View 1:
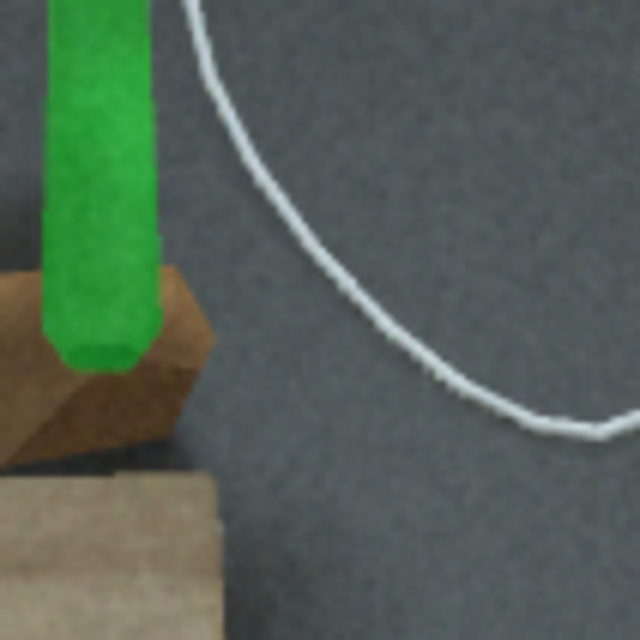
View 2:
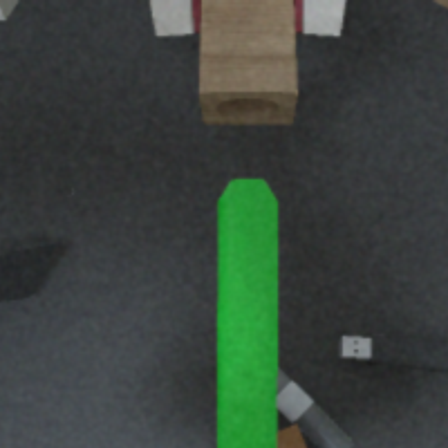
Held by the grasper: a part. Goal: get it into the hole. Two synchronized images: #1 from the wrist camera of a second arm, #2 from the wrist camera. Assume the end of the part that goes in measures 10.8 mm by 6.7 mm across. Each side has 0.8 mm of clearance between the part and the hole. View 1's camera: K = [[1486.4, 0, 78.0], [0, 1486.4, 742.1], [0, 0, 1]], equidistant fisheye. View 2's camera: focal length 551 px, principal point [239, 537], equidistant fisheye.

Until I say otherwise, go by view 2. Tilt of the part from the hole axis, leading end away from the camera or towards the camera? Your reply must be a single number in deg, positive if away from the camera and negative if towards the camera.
0

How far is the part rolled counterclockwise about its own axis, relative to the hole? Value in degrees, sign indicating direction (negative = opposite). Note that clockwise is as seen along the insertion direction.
0

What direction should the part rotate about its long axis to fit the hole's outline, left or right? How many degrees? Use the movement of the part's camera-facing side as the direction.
0°

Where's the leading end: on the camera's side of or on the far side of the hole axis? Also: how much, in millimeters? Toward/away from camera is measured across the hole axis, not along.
0.7 mm to the camera's side
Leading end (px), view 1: [101, 358]
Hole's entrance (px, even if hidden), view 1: [102, 524]
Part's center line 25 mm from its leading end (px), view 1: [100, 166]
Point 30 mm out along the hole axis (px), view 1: [99, 259]
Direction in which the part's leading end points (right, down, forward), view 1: [0.00, 0.91, -0.42]
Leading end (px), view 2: [247, 182]
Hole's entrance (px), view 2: [248, 108]
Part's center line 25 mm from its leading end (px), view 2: [247, 308]
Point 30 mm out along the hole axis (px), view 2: [248, 246]
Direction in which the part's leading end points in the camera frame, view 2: [0.00, -0.97, -0.26]
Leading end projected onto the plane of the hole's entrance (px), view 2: [247, 107]
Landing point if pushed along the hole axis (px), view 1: [103, 519]

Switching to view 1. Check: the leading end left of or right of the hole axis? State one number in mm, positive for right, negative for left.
+0.1
